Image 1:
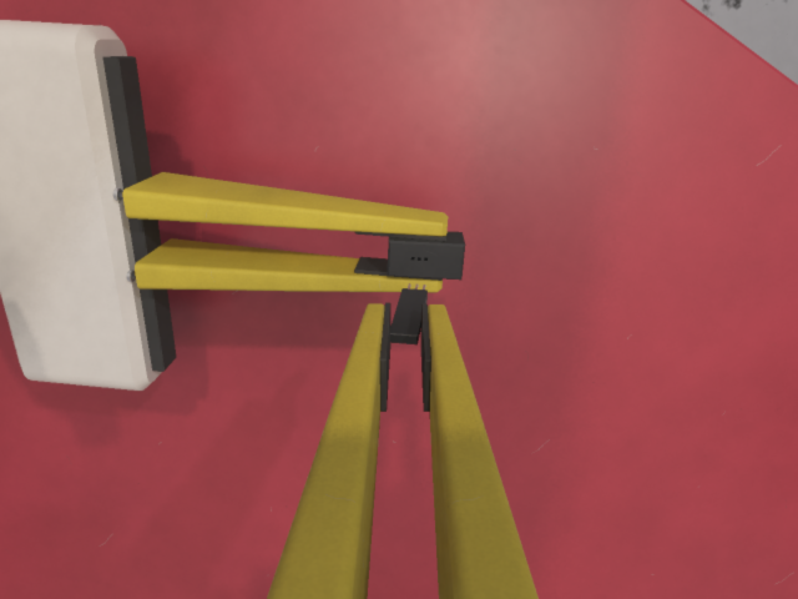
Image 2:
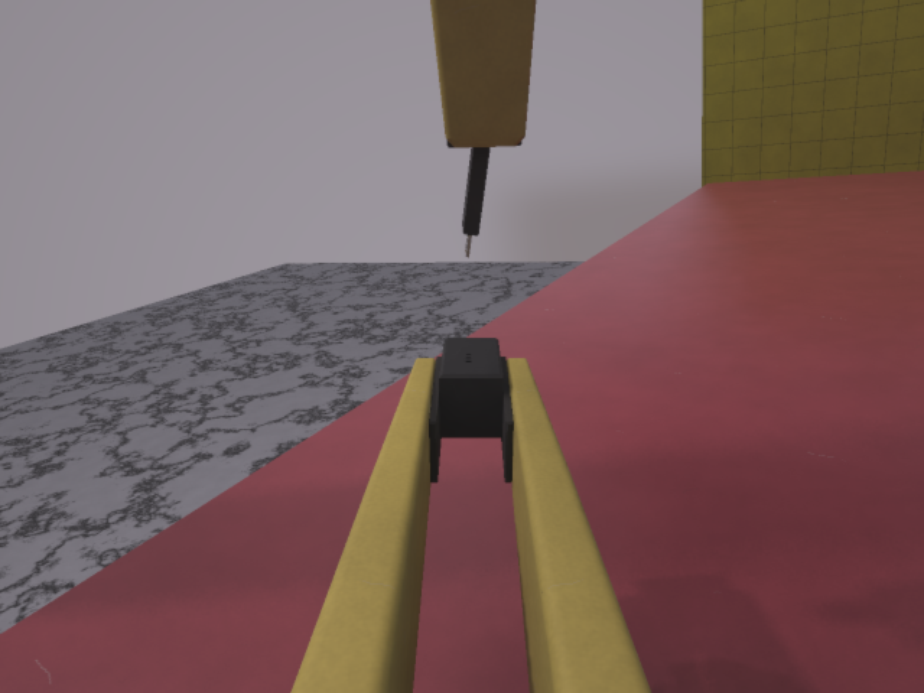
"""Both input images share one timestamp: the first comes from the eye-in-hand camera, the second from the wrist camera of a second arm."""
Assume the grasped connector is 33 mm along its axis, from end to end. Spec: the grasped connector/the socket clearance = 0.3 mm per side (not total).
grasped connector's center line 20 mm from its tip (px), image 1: (409, 316)
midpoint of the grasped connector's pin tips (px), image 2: (467, 253)
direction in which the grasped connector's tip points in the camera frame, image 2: [-0.12, 0.89, 0.44]
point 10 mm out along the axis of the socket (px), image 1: (419, 268)
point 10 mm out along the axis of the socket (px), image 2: (468, 318)
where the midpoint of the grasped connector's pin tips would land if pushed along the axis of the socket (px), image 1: (416, 258)
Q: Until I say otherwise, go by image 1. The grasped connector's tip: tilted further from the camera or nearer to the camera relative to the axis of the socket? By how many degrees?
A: 6 degrees nearer
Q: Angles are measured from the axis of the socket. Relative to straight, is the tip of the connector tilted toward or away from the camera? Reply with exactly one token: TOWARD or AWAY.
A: TOWARD
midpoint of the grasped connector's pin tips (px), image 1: (417, 285)
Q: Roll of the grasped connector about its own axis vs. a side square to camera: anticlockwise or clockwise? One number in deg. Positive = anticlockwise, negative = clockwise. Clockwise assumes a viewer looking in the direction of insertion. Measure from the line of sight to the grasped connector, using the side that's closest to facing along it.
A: 12
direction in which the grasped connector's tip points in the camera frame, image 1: [0.14, -0.52, 0.84]
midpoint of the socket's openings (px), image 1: (419, 259)
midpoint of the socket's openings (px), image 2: (468, 357)
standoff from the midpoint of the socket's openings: 26 mm
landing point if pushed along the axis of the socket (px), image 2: (467, 359)
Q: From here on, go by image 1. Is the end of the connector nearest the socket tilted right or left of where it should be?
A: right
